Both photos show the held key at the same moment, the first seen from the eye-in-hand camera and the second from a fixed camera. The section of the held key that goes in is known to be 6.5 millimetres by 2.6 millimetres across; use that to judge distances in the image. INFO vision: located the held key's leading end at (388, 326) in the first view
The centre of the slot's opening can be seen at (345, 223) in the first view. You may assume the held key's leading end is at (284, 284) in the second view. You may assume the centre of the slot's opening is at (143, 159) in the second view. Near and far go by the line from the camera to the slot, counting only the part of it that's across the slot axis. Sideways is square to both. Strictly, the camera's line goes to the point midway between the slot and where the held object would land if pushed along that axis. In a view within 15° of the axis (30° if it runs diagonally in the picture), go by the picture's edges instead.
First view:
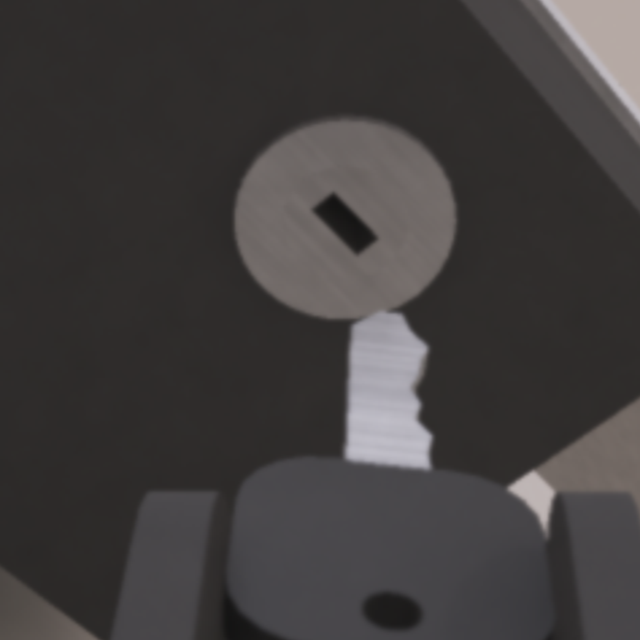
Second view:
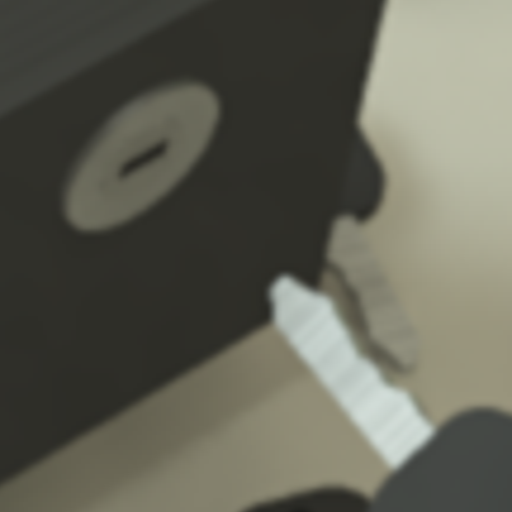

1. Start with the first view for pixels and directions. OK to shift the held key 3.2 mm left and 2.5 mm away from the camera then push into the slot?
Not yet. Tilt the held key's back end 3 degrees right and 3 degrees away from the camera, pivoting on its leading end. Turn it 42 degrees clockwise, as seen from its back end. Then make that move, and push it straight in.

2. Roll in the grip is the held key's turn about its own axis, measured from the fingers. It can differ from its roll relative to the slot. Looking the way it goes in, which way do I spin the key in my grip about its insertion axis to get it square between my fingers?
Counterclockwise
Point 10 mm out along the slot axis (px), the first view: (348, 273)
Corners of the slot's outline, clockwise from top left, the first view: (310, 209), (333, 190), (379, 238), (356, 256)
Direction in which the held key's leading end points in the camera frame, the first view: [0.00, -0.55, 0.83]
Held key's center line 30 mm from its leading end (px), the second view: (453, 490)
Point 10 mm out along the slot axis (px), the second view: (198, 218)
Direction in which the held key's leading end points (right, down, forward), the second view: [-0.47, -0.65, 0.59]
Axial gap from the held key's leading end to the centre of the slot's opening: 24.1 mm
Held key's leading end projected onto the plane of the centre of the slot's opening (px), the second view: (145, 137)
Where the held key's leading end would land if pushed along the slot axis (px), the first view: (376, 198)

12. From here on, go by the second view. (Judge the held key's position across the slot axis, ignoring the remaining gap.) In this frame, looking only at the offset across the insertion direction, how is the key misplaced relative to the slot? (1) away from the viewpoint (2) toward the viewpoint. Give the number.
2
